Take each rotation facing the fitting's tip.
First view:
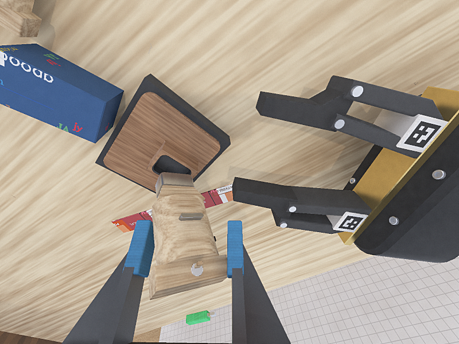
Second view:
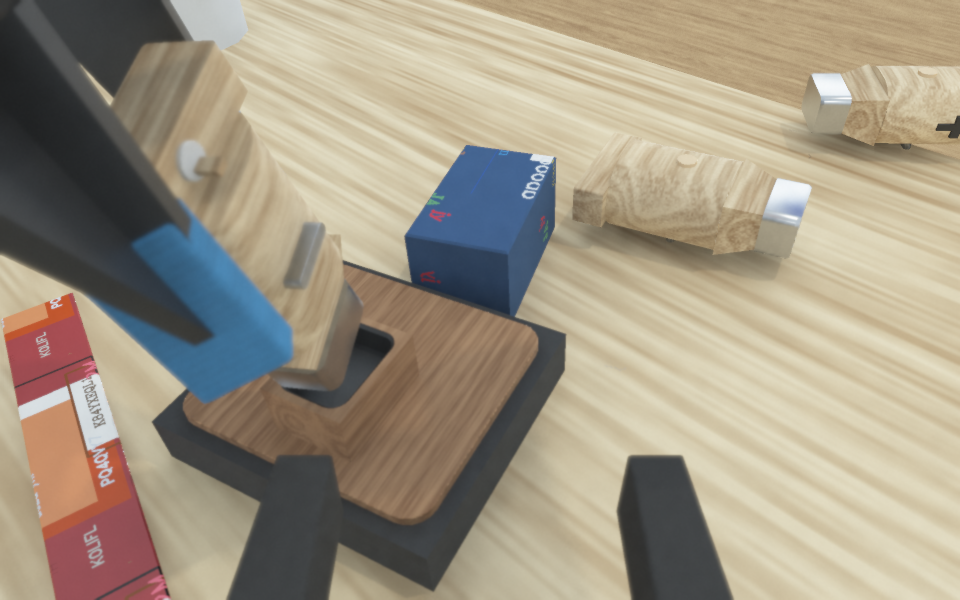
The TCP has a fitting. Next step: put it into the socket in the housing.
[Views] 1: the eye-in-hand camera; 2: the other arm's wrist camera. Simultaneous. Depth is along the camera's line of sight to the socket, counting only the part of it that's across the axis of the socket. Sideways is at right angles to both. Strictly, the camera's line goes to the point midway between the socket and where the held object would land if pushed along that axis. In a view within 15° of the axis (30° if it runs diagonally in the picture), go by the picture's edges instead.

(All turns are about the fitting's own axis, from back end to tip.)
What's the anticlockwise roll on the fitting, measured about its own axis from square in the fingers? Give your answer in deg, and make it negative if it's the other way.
29
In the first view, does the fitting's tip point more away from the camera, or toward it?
Away
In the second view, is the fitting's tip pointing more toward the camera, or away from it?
Away
